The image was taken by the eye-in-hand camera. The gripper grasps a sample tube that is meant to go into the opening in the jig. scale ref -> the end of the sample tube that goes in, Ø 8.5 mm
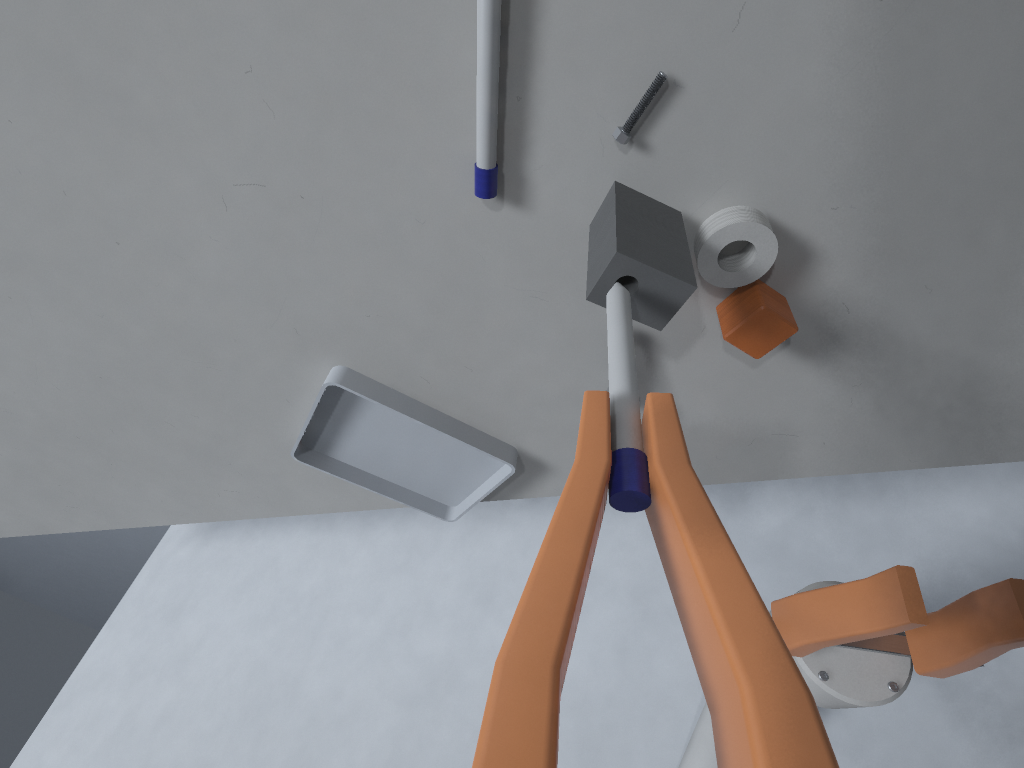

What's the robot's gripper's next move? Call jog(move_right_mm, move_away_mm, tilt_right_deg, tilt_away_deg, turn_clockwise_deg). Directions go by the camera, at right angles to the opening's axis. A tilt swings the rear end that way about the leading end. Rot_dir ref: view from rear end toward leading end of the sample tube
jog(3.3, 1.8, -1, 0, 0)

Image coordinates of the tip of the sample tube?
(617, 284)

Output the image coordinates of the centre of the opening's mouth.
(626, 286)

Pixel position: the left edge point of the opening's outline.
(614, 287)

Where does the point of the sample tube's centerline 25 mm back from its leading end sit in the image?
(619, 327)

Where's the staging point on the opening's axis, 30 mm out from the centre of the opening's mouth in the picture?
(628, 337)

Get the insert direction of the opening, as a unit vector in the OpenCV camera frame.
[0.13, -0.72, 0.68]

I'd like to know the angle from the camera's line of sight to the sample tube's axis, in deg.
35°

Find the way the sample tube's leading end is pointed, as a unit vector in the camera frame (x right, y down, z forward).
[0.11, -0.72, 0.68]

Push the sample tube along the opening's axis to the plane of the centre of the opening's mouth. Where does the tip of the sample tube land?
(617, 282)
